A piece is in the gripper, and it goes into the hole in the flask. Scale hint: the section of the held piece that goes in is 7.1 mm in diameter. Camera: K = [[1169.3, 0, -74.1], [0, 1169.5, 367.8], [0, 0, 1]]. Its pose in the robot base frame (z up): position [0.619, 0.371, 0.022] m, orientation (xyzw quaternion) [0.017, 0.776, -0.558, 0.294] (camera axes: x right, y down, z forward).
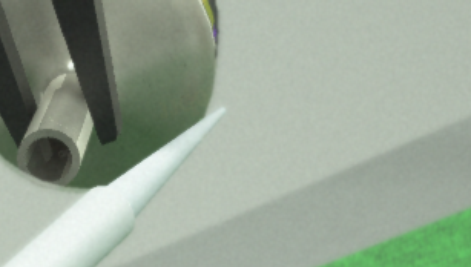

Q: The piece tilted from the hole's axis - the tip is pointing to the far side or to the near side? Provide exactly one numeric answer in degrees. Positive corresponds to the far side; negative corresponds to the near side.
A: -19

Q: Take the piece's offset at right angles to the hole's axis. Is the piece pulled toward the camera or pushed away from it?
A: pulled

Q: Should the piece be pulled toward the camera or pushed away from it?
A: pushed

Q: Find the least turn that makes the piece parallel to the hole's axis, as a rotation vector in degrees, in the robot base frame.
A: [-3, 5, 31]

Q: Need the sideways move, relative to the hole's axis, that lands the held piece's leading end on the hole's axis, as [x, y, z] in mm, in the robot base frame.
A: [30.7, 0.8, 5.5]

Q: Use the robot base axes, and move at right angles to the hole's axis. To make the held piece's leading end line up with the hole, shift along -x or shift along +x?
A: +x

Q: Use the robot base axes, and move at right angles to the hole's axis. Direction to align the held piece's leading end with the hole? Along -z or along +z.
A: +z

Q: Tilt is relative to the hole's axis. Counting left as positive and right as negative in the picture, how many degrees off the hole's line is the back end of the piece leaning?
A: 25°

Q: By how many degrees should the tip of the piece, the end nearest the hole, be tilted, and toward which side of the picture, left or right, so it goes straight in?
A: 25° to the left

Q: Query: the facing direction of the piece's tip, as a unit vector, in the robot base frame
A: [-0.52, -0.85, 0.09]
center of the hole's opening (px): [48, 159]
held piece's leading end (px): [222, 110]
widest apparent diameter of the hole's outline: 47 px
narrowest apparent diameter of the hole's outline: 44 px
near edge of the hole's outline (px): [52, 137]
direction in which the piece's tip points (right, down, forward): [0.64, -0.58, 0.50]

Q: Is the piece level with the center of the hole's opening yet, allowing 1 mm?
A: yes
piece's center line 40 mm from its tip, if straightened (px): [218, 201]
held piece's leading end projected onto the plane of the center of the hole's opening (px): [222, 109]
